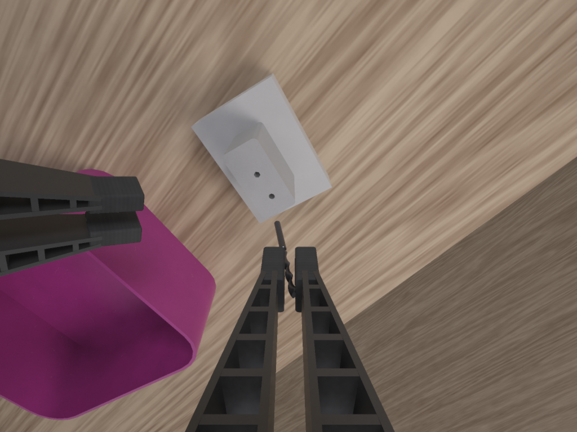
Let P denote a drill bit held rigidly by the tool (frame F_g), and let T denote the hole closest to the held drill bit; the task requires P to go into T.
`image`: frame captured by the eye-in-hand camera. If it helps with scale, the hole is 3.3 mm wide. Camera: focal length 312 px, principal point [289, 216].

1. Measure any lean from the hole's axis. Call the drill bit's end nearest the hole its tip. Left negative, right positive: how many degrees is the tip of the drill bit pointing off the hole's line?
-8.5°
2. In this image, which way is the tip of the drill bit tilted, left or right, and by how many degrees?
Left, 8.5 degrees
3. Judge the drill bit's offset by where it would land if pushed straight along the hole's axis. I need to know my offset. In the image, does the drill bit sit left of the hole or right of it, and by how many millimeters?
Right of it, 4 mm
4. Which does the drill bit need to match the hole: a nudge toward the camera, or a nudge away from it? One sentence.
It needs a nudge toward the camera.
